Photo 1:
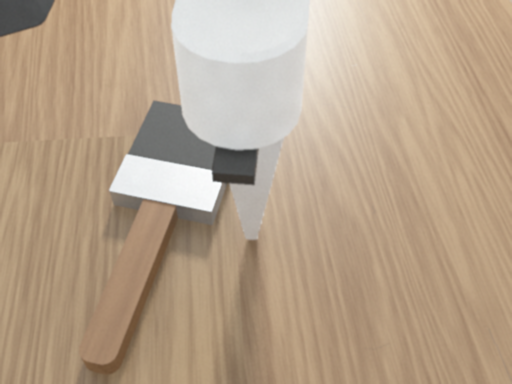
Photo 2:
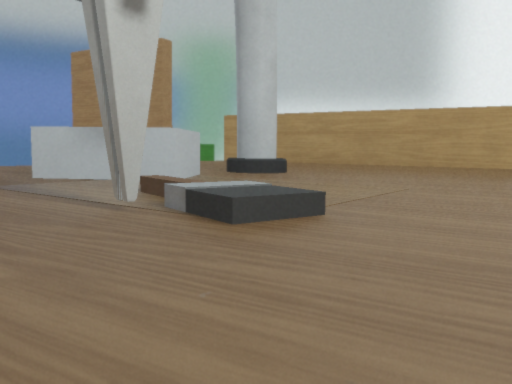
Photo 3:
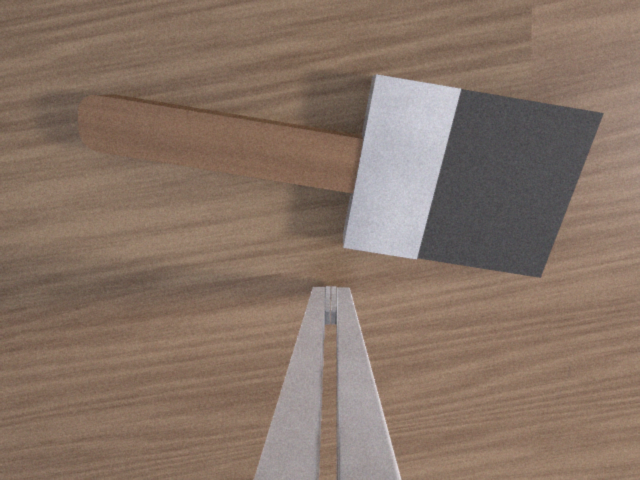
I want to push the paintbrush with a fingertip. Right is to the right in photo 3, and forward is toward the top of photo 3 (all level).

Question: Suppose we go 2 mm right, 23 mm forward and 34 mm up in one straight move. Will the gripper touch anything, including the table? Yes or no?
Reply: No
